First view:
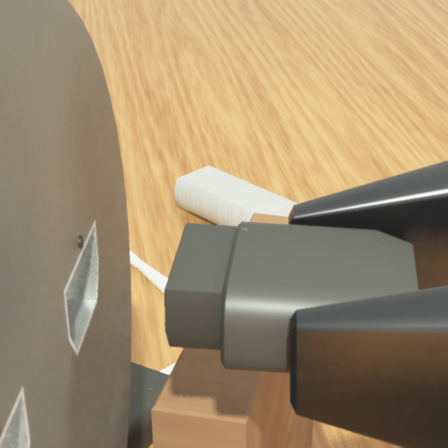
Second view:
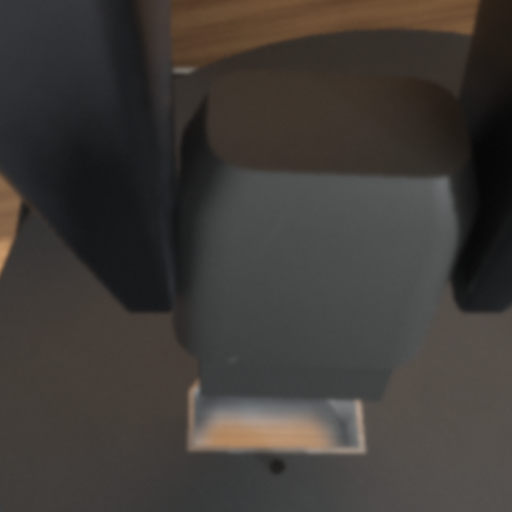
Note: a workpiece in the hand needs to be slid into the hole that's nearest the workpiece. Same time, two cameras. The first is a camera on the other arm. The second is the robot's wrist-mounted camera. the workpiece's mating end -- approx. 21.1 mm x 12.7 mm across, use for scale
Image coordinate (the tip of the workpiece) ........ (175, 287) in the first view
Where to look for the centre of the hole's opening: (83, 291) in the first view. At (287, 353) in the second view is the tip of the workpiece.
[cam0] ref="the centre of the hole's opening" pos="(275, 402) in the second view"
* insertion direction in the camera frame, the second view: [-0.03, 0.59, 0.81]
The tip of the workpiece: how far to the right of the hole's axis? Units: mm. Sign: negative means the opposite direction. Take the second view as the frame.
1
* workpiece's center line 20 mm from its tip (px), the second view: (310, 249)
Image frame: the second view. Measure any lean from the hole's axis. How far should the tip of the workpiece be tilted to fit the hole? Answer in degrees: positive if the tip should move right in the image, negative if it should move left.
+1.7°
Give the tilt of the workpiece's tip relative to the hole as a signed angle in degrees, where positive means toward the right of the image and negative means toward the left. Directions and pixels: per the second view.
-1.7°
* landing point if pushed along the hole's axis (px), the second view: (278, 411)
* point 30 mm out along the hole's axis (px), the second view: (295, 269)
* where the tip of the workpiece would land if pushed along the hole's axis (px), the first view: (82, 285)
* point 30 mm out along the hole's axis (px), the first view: (268, 296)
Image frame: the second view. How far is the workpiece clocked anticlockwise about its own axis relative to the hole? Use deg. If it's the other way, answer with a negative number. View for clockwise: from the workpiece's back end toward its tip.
0.0
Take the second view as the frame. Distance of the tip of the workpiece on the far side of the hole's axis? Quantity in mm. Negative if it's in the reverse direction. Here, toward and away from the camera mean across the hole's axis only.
-1
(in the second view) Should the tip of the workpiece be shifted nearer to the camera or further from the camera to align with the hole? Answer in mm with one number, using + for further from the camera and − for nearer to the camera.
1
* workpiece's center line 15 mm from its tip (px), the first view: (268, 293)
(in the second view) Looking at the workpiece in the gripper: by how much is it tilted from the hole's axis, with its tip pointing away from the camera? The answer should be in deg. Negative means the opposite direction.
-1.6
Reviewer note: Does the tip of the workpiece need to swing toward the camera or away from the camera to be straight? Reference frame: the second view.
The tip needs to swing 1.6° away from the camera.
